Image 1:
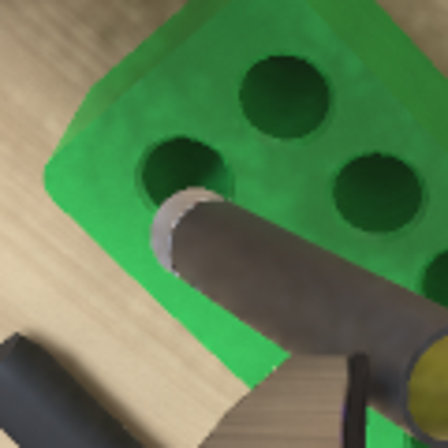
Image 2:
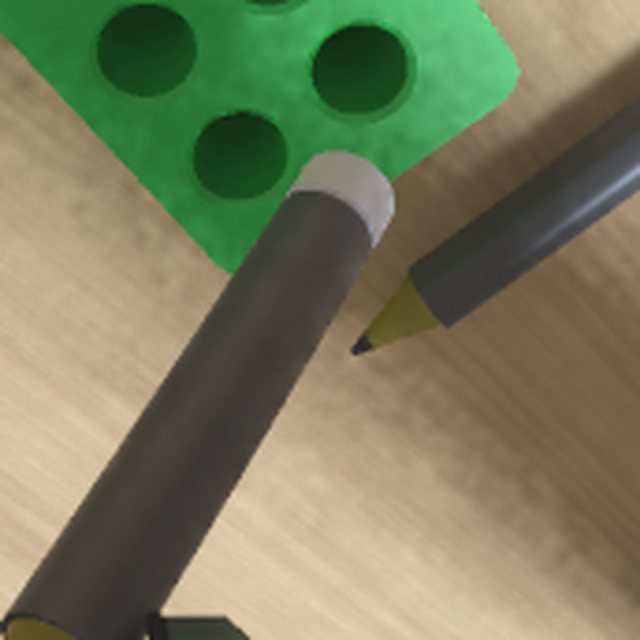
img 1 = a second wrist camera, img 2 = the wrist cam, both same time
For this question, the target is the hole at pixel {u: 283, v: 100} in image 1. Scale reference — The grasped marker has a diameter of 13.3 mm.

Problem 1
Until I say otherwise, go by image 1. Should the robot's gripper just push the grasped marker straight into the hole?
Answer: Not yet. Swing the grasped marker's tail end 23.1° left and 23.7° farther from the camera, pivoting on its leading end. Shift the grasped marker 8 mm right and 13 mm closer to the camera. Then push it straight in.
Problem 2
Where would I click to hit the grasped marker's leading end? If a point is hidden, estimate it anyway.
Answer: (191, 231)
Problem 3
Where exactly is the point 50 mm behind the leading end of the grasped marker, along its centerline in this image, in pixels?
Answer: (334, 315)
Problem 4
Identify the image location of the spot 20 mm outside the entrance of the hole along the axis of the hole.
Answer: (269, 152)
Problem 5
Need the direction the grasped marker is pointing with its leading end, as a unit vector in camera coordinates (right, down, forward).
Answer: [-0.49, -0.10, 0.87]
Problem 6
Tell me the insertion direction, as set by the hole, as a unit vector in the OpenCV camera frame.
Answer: [0.00, -0.37, 0.93]
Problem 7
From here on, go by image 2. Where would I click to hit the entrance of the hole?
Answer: (241, 160)
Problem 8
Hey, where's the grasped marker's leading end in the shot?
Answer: (350, 188)
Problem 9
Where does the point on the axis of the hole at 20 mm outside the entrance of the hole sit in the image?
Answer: (256, 224)
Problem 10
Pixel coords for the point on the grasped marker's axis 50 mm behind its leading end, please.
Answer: (186, 453)
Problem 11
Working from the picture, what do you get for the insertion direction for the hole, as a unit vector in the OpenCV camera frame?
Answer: [0.00, -0.54, 0.84]
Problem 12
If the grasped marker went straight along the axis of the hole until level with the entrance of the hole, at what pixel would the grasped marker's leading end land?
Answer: (319, 103)
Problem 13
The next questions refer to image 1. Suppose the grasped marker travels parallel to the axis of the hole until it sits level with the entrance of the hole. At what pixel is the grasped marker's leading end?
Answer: (217, 154)
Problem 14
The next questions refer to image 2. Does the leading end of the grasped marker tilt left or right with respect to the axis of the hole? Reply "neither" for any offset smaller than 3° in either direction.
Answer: right
